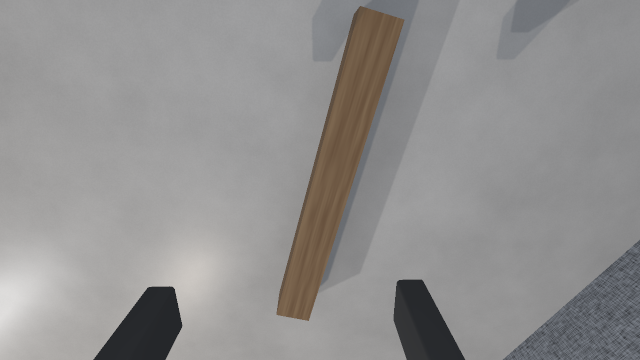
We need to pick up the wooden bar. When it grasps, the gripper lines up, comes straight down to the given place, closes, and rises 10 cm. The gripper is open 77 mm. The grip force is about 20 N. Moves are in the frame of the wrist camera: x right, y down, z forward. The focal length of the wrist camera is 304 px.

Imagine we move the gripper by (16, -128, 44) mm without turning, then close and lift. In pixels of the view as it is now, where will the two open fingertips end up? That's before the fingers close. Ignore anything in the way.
(250, 13) and (404, 12)

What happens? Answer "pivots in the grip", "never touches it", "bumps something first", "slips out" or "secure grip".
secure grip
